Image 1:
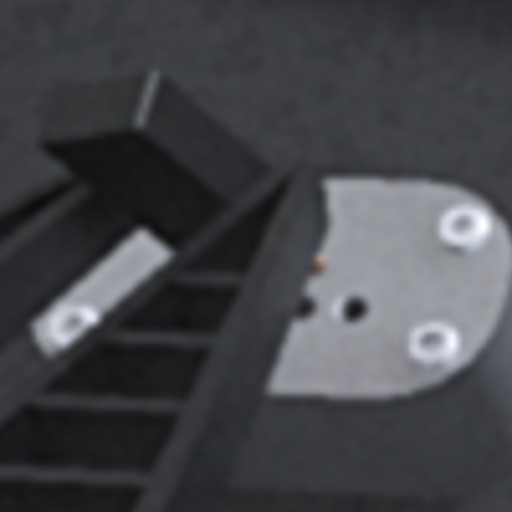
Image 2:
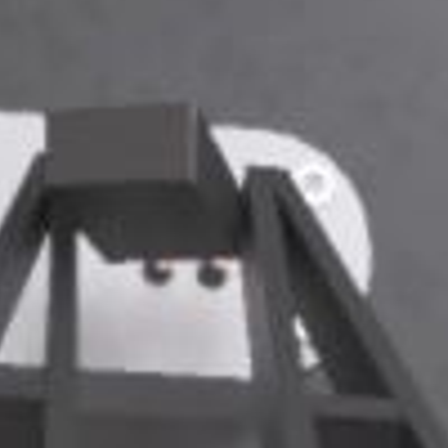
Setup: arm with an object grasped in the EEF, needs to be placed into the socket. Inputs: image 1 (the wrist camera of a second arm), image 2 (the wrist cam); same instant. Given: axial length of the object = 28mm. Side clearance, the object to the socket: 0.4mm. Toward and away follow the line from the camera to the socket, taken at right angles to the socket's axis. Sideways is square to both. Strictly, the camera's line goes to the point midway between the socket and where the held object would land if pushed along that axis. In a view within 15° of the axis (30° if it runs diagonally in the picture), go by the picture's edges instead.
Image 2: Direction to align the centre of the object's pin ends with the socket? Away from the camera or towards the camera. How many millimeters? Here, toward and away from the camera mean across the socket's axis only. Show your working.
Image 2: bottom at (195, 257), socket at (184, 272)
Image 1: bottom at (294, 270), socket at (326, 307)
Let g be the gap along the axis, d the offset away from image 2's camera, and s the offset to the right in image 2
s ≈ 0.3 mm
In image 2 it looks 1.5 mm out along the axis: 0.29 g + 0.96 d = 1.5
In image 1 it looks 4.4 mm out along the axis: 0.59 g + 0.39 d - 0.71 s = 4.4
Solving: g = 8.5 mm, d = -1.0 mm
Final answer: 1.0 mm away
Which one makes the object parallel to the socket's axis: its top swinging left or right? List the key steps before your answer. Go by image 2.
Bottom at (195, 257)
20 mm back along its center line: (144, 183)
If it were straight, that would be at (227, 186)
The difference has a component of 77.5 px left
At about 13.2 px/mm, that's 77.5 / 13.2 = 5.9 mm
Its top leans asin(5.9 / 20) = 17° that way, so its bottom points right
Final answer: right
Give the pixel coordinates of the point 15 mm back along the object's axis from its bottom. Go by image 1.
(193, 187)
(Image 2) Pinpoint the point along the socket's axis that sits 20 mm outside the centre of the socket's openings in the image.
(213, 207)
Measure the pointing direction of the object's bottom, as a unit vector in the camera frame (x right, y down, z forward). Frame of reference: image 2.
[0.25, 0.33, 0.91]
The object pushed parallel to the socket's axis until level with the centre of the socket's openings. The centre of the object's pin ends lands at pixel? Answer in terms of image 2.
(183, 282)
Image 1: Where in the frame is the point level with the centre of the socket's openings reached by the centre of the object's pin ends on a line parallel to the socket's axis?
(323, 316)
